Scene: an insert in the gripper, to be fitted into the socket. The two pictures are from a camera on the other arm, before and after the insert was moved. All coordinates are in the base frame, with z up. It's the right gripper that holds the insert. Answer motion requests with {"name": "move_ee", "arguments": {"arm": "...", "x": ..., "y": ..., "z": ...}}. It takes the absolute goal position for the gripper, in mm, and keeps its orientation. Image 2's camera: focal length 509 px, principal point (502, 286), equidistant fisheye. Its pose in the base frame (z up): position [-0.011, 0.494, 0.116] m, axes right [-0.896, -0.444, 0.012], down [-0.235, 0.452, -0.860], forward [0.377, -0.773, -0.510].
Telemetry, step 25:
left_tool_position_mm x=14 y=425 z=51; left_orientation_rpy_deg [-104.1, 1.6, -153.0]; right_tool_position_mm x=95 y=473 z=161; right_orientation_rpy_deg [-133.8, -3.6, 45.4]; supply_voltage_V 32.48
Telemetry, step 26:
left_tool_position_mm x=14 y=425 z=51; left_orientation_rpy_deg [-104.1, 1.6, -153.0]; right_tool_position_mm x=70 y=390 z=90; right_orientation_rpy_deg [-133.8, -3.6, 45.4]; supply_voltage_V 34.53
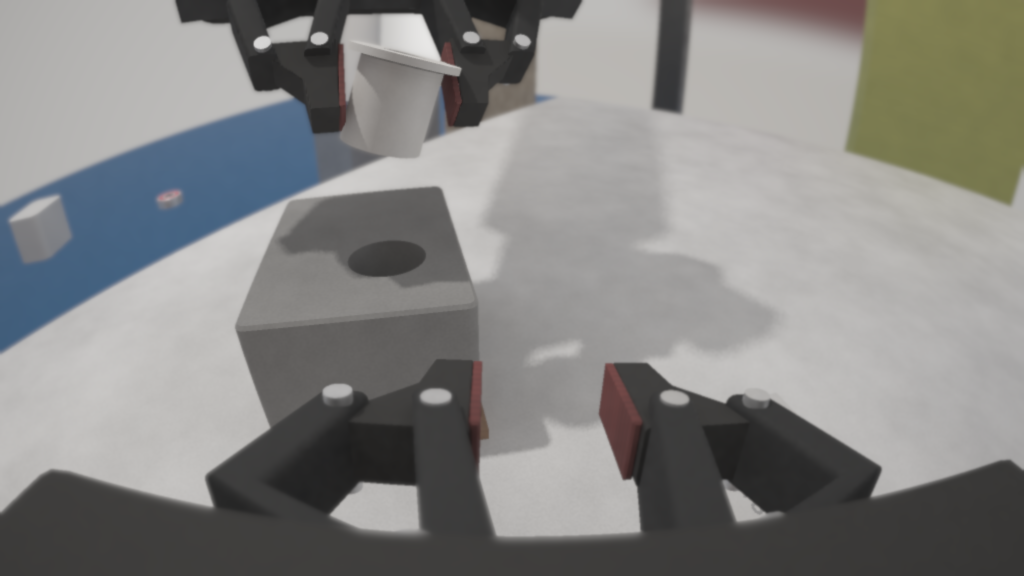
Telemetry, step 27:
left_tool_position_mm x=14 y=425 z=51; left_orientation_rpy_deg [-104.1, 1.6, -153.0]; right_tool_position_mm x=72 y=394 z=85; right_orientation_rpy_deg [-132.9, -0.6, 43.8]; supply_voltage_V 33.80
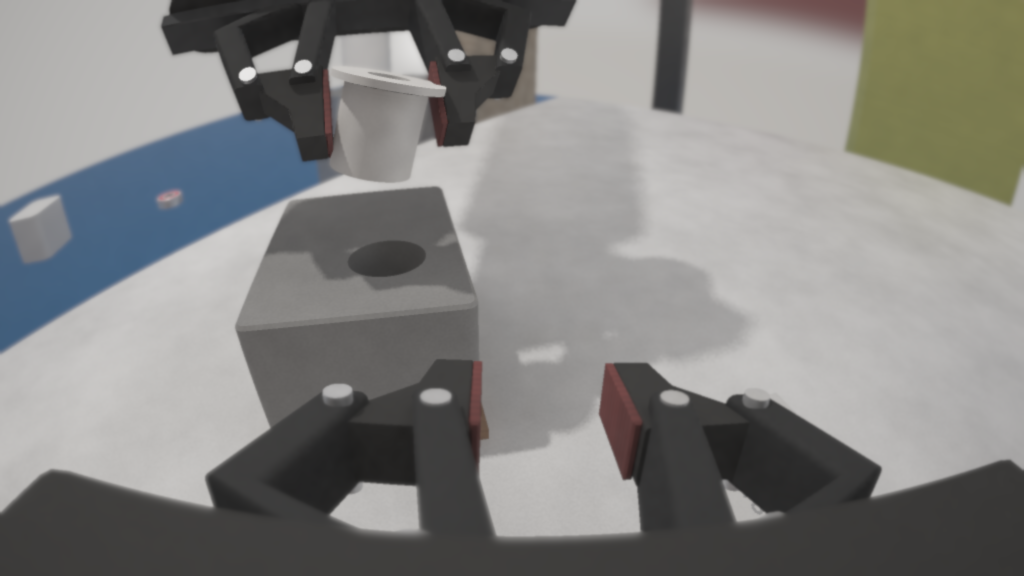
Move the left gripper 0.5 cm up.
{"name": "move_ee", "arguments": {"arm": "left", "x": 14, "y": 425, "z": 56}}
